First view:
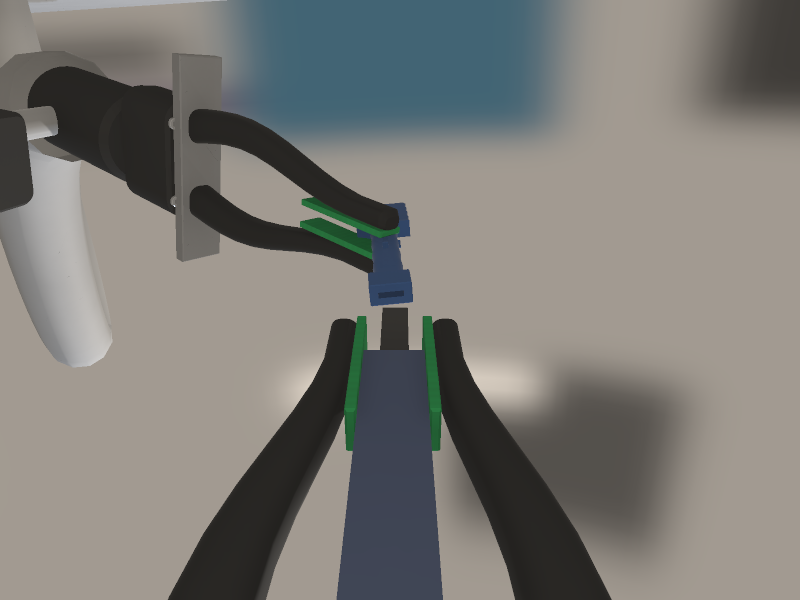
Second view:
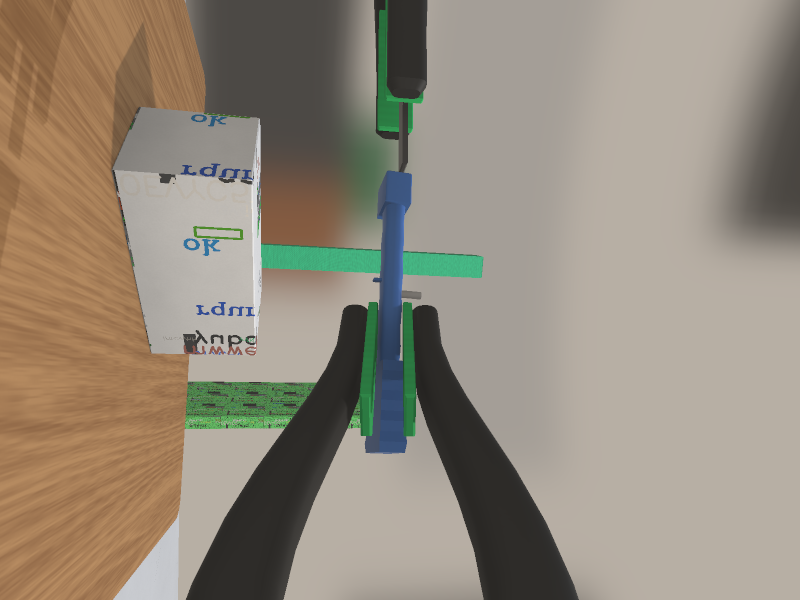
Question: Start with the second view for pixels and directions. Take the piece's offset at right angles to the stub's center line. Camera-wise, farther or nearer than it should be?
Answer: Nearer

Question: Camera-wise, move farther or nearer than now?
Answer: Farther

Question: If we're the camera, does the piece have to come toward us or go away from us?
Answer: away from us

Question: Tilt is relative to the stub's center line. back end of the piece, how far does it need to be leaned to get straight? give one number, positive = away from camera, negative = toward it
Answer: +4°

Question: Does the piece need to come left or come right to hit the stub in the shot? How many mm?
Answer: Right, 2.3 mm

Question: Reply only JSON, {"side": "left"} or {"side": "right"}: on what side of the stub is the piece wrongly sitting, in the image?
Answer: {"side": "left"}

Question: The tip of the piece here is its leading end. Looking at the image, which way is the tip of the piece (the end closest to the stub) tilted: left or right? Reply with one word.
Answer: right

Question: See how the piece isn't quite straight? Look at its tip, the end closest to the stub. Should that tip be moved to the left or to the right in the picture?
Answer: Left

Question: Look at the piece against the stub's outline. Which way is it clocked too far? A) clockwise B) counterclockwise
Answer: A

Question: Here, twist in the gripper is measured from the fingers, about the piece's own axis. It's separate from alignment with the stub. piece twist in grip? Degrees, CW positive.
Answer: +13°

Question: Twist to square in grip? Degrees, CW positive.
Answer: -13°
